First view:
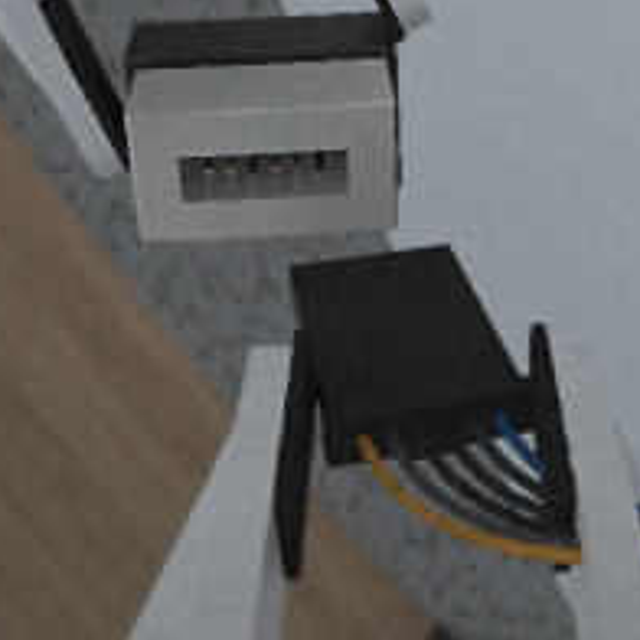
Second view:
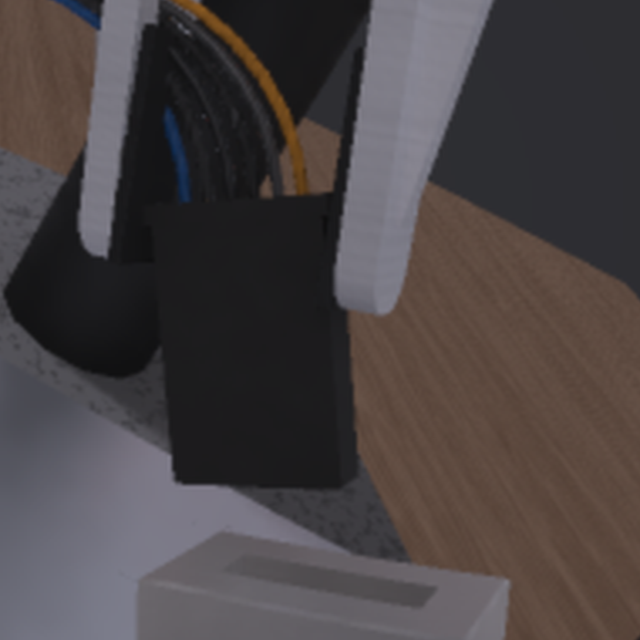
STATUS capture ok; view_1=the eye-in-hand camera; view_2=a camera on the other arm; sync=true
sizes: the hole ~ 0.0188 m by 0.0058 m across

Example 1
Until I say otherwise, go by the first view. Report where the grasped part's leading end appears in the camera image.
[370, 272]

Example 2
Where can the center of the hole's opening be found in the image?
[264, 176]

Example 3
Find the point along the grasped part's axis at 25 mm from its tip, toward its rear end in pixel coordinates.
[424, 408]

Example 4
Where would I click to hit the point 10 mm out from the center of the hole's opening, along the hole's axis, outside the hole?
[263, 223]

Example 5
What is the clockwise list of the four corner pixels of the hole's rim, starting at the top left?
[177, 157], [347, 149], [350, 194], [182, 202]

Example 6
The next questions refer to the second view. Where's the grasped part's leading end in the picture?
[265, 481]

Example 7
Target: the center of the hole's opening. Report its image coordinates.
[328, 580]

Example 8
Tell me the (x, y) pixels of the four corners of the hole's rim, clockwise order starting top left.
[219, 570], [246, 553], [439, 587], [421, 608]

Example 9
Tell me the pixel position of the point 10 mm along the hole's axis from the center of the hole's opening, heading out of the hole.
[335, 473]

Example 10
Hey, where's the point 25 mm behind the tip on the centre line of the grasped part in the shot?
[245, 230]

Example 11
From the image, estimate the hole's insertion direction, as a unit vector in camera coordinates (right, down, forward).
[-0.06, 1.00, 0.03]

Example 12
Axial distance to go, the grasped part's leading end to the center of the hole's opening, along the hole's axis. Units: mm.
5.1 mm

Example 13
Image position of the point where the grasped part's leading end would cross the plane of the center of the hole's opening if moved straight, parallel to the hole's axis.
[262, 530]

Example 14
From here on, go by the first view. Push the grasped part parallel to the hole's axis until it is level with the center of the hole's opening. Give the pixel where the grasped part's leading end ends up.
[366, 247]

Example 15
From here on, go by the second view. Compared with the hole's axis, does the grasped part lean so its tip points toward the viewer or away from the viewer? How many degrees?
Toward, 1 degree

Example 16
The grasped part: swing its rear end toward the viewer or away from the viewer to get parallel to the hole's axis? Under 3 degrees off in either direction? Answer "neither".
neither

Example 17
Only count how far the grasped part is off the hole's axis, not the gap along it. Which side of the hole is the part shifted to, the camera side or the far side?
The far side, 13.5 mm.

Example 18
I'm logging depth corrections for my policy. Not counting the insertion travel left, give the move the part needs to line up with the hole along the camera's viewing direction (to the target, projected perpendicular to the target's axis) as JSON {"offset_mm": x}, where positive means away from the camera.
{"offset_mm": -13.5}

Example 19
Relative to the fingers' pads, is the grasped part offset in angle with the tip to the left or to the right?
Right

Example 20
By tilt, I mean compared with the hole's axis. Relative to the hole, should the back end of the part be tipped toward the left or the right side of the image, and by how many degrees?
Toward the right side, 7 degrees

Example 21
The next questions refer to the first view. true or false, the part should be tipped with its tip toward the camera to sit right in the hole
true

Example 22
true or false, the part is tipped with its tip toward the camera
false
